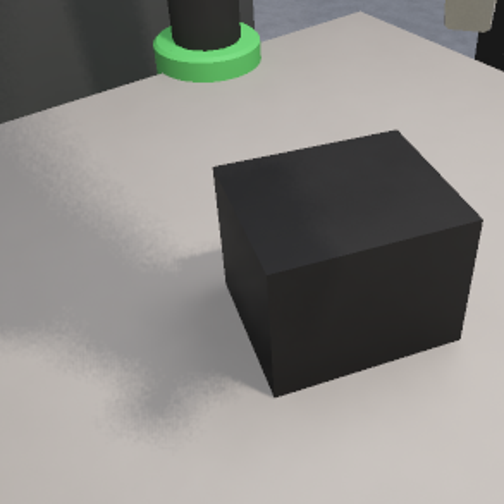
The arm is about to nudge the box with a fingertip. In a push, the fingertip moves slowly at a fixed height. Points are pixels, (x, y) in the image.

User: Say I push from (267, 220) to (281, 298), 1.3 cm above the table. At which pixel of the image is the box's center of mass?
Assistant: (339, 255)

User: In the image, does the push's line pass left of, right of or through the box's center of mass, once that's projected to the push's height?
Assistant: Left of it

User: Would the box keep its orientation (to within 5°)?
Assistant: No.
